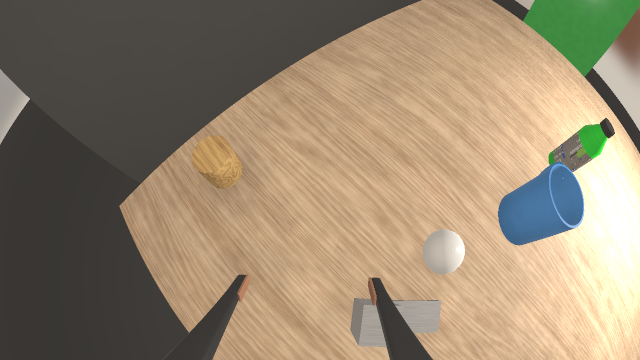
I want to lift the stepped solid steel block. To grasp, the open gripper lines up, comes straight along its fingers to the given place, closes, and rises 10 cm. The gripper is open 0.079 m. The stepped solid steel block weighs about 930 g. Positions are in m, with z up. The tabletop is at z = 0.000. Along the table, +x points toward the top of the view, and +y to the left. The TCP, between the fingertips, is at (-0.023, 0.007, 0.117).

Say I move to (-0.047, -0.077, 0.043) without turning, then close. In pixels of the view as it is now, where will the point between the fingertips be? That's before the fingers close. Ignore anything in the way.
(399, 300)

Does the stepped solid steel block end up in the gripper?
No

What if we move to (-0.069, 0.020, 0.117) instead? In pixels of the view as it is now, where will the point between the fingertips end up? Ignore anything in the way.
(288, 347)

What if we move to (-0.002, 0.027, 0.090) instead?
(283, 253)

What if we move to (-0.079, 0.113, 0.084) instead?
(187, 332)

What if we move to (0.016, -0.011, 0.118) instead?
(335, 223)
